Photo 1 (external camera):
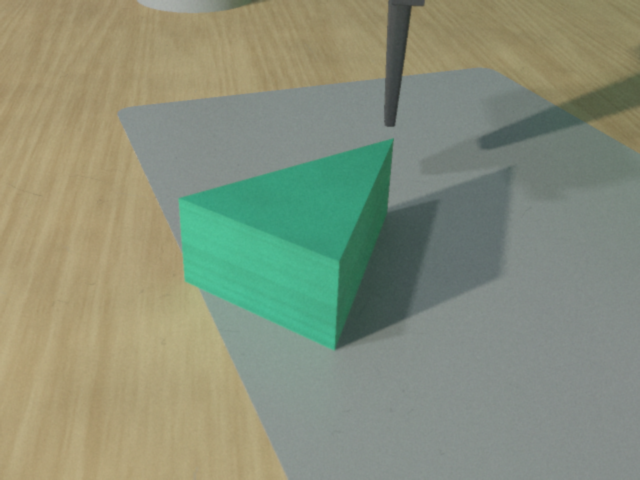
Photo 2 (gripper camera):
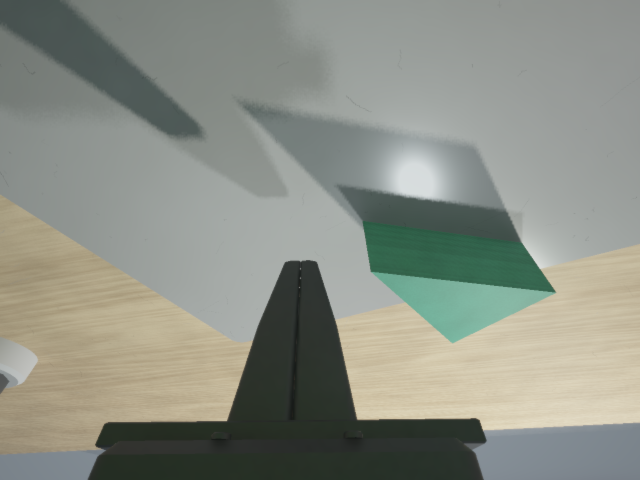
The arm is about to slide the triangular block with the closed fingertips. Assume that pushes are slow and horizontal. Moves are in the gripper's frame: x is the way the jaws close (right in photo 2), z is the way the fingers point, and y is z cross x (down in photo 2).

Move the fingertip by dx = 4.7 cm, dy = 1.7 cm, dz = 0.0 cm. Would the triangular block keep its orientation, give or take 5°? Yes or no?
No

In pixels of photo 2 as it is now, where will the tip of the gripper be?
(398, 283)

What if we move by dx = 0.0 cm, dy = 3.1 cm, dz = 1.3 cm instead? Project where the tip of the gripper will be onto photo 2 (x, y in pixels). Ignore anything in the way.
(305, 280)

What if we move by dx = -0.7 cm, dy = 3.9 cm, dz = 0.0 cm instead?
(293, 308)

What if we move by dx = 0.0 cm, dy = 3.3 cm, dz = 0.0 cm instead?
(305, 302)

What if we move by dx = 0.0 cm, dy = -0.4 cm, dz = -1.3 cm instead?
(299, 280)

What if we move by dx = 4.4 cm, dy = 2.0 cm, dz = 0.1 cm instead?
(391, 285)

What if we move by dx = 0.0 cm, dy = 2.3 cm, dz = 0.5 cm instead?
(304, 283)
